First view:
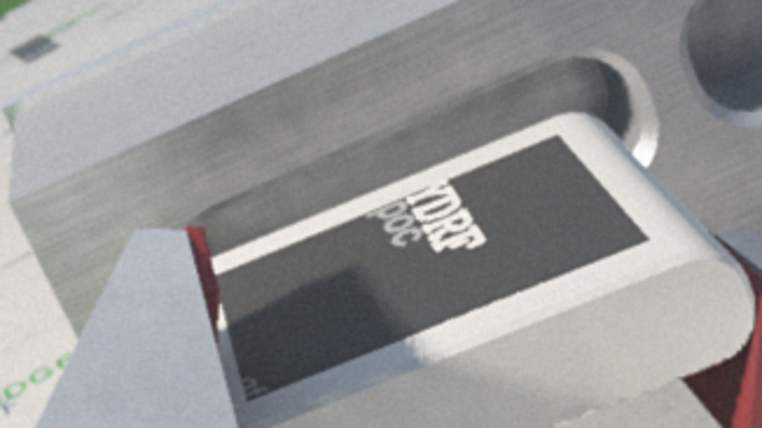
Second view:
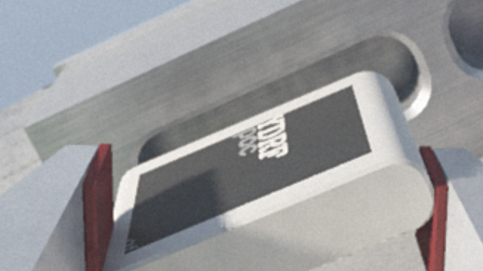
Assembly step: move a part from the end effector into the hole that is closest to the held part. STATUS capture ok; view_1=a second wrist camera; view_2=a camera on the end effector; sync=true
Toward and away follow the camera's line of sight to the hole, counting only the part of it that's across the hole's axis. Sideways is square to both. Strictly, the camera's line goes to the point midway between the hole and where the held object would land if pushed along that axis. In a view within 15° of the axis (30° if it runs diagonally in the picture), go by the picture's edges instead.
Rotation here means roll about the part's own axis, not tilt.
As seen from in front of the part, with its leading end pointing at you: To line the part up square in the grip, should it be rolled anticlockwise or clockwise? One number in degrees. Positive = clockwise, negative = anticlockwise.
-24
